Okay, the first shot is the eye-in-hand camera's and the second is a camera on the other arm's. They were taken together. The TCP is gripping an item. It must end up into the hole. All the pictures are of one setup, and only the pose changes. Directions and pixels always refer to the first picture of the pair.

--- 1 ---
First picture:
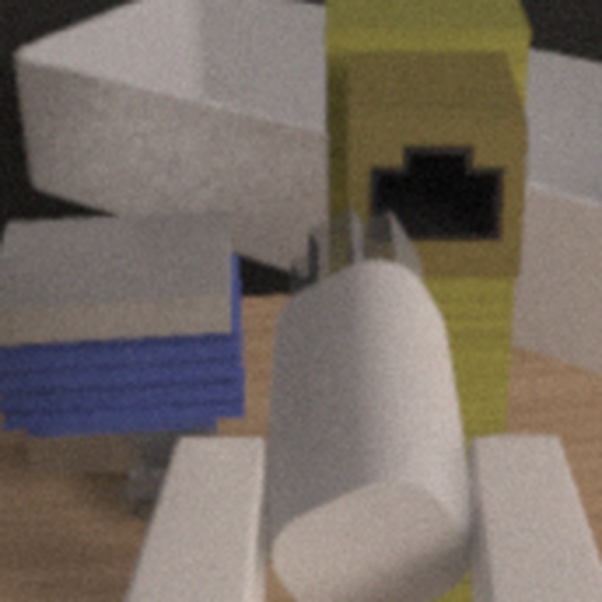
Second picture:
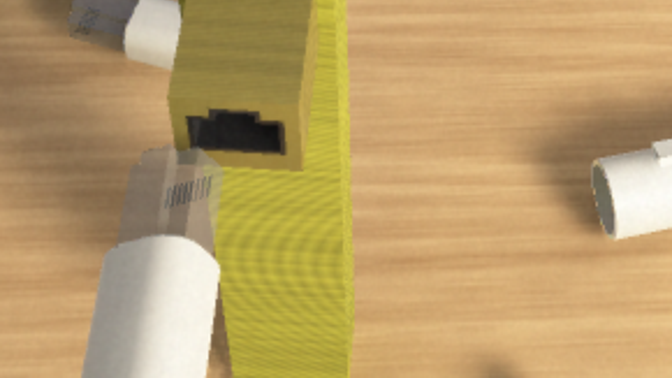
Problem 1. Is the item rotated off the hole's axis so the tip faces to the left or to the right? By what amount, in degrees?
1 deg left

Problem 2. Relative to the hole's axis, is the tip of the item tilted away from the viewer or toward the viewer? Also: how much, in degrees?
2 deg away

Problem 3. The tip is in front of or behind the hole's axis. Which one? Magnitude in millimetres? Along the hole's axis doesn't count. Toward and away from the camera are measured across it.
4.4 mm behind

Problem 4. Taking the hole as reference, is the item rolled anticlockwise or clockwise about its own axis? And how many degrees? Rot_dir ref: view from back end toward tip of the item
29 deg anticlockwise
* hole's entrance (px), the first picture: (436, 204)
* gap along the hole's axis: 2.6 mm

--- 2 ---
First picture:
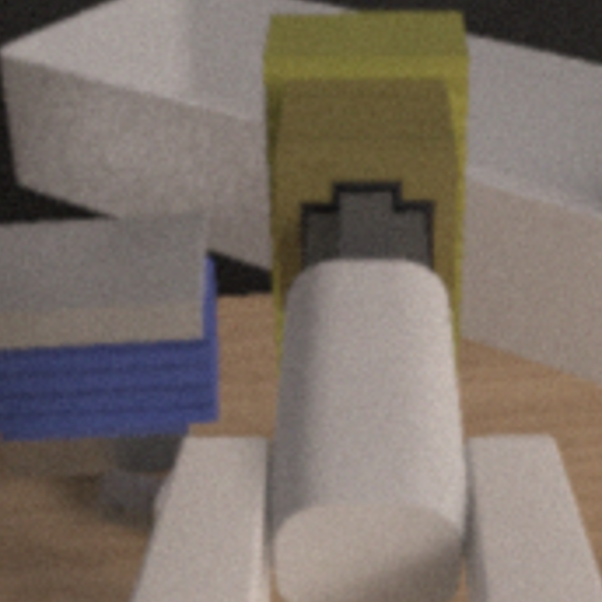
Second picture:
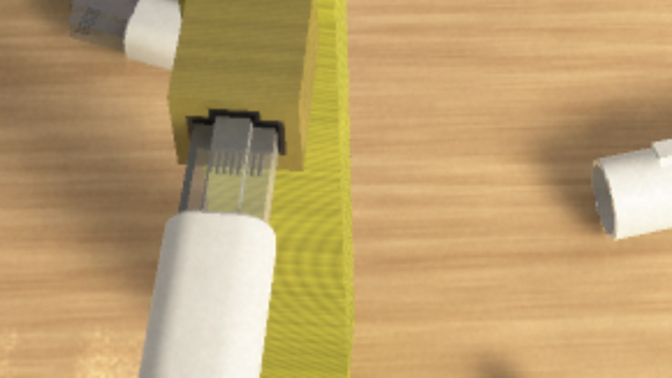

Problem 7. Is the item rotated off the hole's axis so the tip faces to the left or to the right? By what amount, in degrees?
0 deg

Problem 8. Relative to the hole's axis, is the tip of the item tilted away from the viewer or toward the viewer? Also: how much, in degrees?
0 deg

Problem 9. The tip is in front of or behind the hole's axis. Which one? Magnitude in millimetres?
0.0 mm

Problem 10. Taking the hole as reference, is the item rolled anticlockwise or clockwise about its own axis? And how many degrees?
0 deg
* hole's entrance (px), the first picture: (367, 238)
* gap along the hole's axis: 0.3 mm

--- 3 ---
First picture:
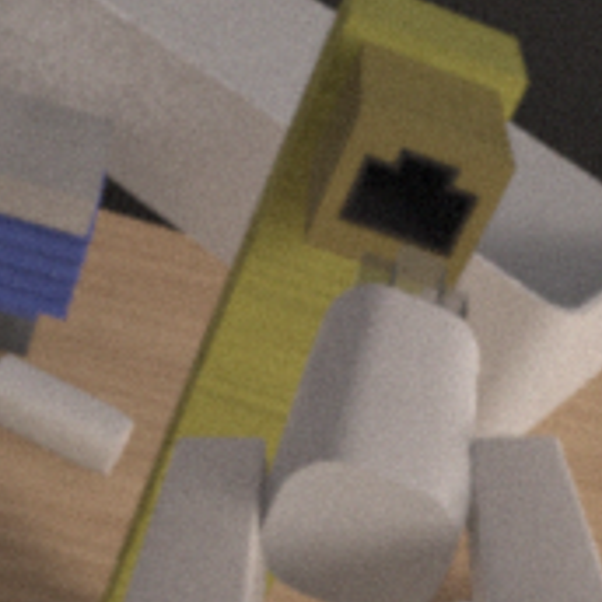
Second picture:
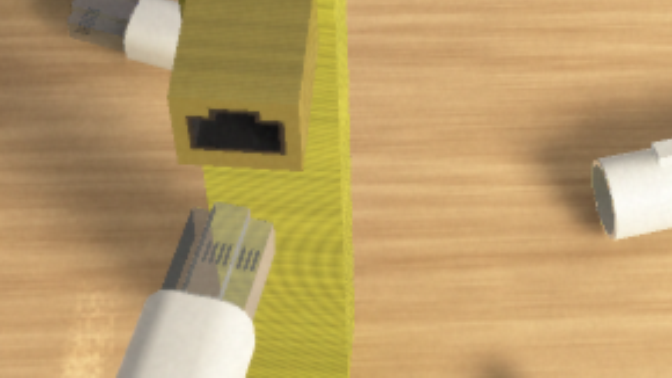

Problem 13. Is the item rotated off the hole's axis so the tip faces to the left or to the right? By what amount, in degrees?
5 deg right

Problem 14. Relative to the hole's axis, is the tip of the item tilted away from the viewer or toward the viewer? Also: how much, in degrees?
11 deg away

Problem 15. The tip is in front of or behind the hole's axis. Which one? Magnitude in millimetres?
4.3 mm behind

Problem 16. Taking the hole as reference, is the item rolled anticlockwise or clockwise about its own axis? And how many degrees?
1 deg anticlockwise
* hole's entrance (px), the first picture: (408, 207)
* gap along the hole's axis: 12.1 mm

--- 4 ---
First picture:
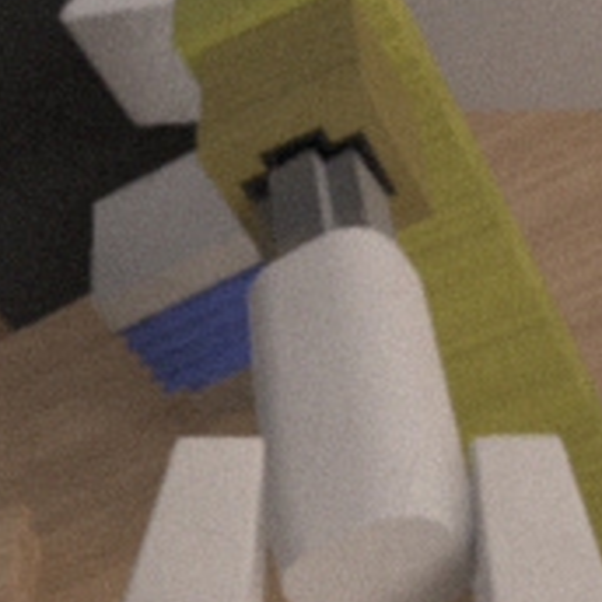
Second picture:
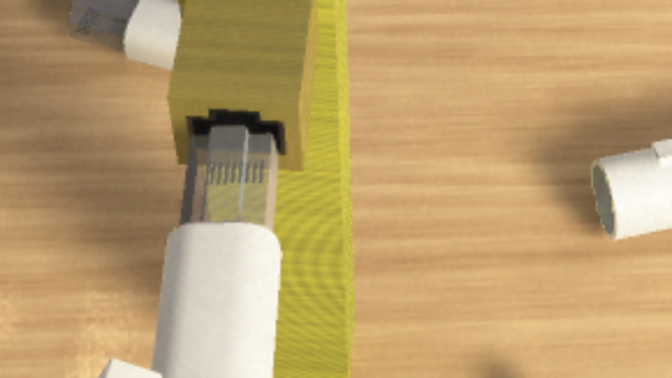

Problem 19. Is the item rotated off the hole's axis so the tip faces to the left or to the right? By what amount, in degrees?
3 deg left

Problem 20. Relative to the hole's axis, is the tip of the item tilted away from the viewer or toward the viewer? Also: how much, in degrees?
1 deg away

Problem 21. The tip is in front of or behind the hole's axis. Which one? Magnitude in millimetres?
0.1 mm behind

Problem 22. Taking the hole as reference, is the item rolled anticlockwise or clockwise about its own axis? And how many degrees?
5 deg anticlockwise
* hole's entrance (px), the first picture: (318, 187)
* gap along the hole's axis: 1.7 mm

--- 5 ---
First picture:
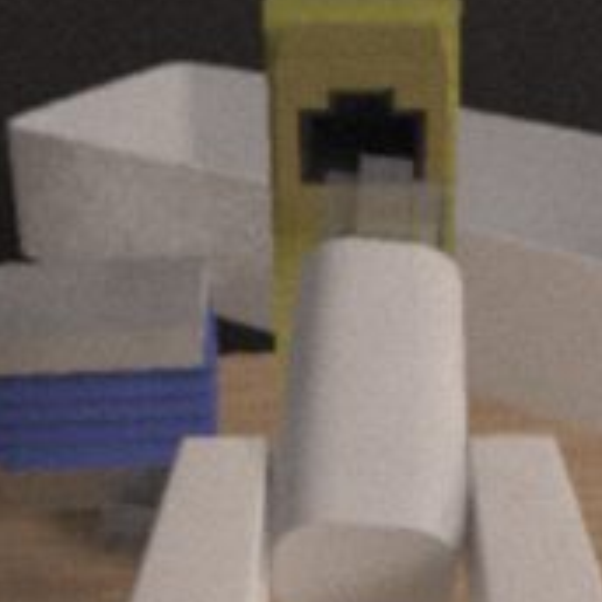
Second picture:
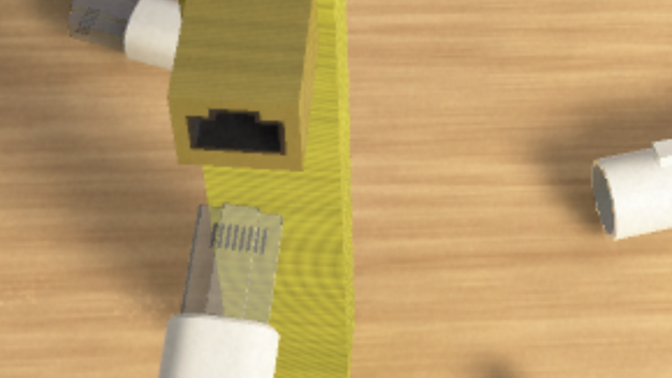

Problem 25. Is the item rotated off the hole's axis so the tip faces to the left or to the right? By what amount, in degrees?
2 deg right

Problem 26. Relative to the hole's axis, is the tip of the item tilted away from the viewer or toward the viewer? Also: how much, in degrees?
13 deg toward

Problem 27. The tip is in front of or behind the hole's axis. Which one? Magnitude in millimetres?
2.2 mm behind

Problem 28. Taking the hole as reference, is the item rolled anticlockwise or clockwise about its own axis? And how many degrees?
5 deg clockwise
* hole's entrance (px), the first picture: (362, 147)
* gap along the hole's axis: 11.2 mm
